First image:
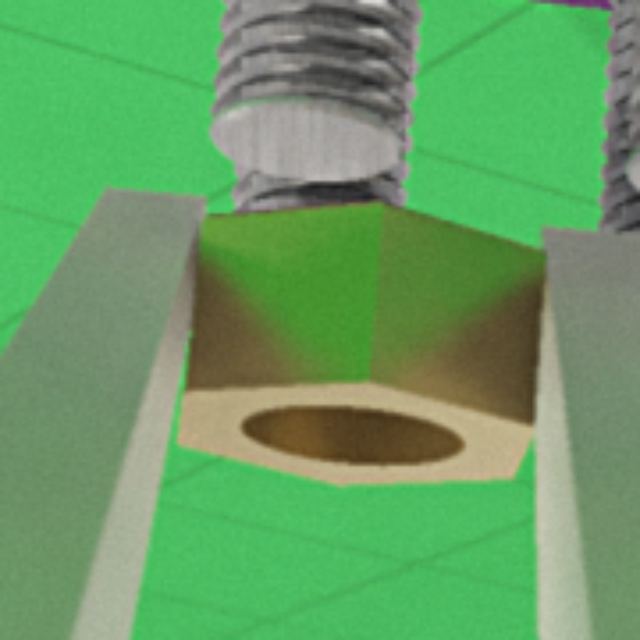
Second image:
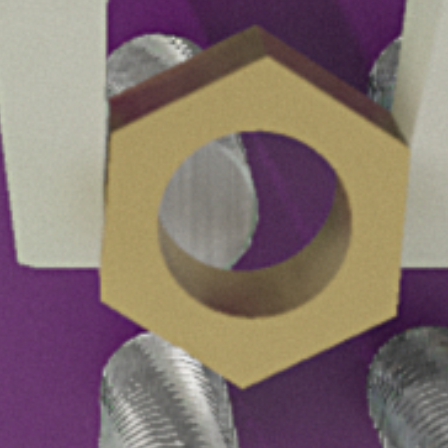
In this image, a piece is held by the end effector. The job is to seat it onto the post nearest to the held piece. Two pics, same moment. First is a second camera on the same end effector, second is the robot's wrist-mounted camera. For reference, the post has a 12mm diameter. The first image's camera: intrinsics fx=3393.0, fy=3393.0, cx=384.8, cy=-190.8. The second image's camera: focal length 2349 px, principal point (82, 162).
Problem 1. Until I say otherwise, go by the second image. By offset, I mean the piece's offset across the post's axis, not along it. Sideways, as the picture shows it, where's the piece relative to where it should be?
Too far right
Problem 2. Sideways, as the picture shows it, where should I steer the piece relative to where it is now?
Further left
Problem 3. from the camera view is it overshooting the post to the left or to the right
to the right
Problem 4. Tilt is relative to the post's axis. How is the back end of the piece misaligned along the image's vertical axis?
Tilted down
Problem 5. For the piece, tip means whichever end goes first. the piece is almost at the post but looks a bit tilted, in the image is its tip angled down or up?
its tip is angled up.
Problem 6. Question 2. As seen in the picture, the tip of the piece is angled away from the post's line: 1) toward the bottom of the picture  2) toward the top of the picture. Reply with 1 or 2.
2
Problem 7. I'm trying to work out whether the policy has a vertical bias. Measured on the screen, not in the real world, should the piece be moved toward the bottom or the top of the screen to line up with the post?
Bottom
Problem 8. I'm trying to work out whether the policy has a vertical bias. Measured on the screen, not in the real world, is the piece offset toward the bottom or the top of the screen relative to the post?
Top
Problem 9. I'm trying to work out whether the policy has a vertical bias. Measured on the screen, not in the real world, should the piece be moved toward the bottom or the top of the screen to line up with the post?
Bottom
